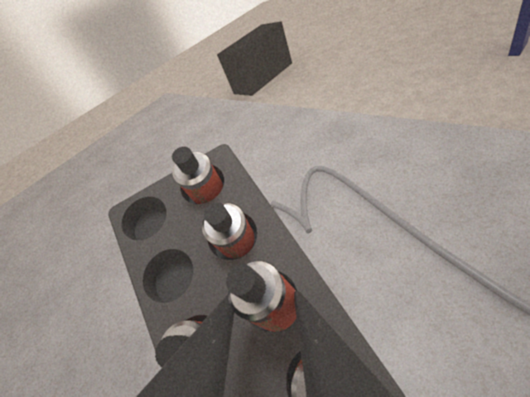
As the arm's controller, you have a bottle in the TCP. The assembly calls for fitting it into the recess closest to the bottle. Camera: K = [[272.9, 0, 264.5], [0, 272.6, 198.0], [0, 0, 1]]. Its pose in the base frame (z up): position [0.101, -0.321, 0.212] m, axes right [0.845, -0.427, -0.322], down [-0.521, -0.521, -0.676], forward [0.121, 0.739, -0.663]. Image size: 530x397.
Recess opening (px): (269, 299)
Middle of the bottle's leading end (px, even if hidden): (279, 307)
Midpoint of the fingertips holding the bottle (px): (265, 295)
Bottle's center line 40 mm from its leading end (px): (249, 285)
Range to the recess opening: 15.3 cm
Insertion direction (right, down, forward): [0.14, 0.43, 0.89]
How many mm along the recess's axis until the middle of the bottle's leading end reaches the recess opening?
Unclear from nearly end-on: roughly 0 to 15 mm. A look from the side would help.
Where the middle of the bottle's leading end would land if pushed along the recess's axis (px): (279, 307)
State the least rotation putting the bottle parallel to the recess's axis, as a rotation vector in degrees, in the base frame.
[12, 6, 2]
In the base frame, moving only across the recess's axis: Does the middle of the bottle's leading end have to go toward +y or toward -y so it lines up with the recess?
+y
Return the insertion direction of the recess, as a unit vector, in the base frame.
[0.00, 0.37, -0.93]
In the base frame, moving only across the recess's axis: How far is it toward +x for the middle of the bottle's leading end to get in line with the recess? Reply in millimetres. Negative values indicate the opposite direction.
-2
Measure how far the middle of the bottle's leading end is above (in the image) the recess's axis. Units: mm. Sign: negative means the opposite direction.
-4
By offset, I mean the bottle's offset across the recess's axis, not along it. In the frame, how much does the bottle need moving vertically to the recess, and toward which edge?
4 mm, toward the top edge
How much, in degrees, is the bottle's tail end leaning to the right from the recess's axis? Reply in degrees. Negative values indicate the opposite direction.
-11
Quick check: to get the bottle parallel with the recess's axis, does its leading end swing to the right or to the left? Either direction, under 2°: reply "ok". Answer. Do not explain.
Left
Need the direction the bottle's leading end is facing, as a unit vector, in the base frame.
[0.10, 0.16, -0.98]
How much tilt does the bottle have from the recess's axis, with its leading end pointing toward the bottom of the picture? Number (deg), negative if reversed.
7
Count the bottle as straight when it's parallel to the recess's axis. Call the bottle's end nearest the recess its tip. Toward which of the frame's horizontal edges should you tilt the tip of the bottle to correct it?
Toward the top edge
